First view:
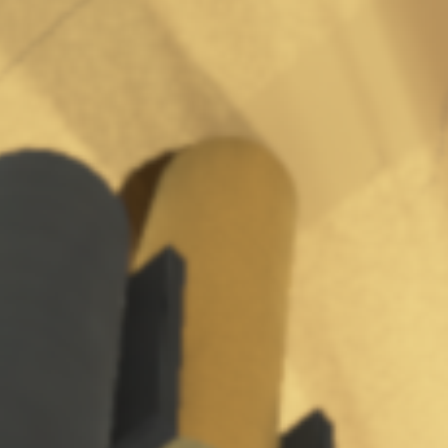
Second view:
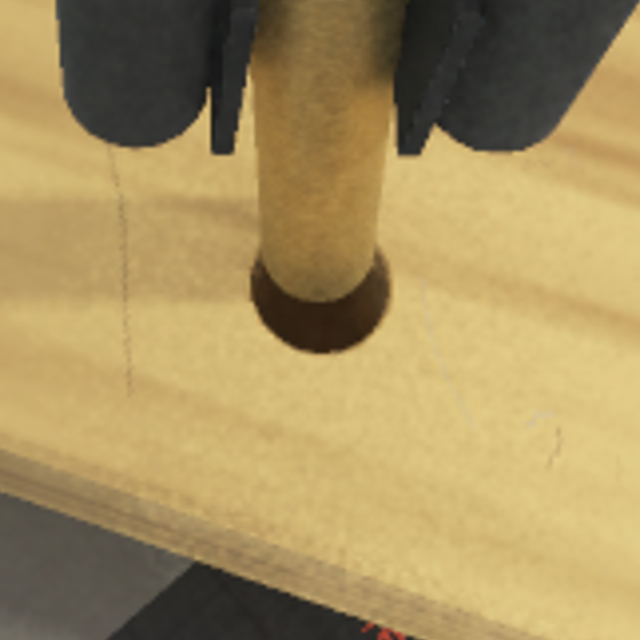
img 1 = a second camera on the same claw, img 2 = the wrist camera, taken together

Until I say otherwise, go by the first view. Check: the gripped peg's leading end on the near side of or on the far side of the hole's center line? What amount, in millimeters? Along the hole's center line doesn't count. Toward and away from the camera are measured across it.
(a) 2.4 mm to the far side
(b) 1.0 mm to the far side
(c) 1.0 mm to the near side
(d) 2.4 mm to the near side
d
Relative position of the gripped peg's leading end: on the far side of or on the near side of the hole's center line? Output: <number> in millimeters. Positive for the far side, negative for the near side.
-2.4
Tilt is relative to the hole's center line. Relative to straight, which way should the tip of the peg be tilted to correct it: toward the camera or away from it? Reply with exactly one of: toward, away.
toward
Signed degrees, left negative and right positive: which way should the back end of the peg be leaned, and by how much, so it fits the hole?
+2°
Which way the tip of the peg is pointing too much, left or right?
It points too much to the right.
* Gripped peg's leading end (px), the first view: (227, 204)
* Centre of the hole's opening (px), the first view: (193, 233)
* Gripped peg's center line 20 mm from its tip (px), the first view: (211, 287)
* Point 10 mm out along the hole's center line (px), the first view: (188, 280)
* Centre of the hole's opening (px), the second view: (320, 284)
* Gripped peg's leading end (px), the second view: (317, 248)
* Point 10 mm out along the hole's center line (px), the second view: (328, 251)
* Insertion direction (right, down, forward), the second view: [0.04, 0.38, 0.93]
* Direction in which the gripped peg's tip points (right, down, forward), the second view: [0.09, 0.39, 0.92]
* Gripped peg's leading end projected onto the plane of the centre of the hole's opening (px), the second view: (317, 249)
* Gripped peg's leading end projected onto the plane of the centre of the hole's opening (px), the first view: (227, 202)
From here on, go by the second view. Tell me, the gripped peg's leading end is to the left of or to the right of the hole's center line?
Left
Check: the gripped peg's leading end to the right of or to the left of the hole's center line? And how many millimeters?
1.0 mm left
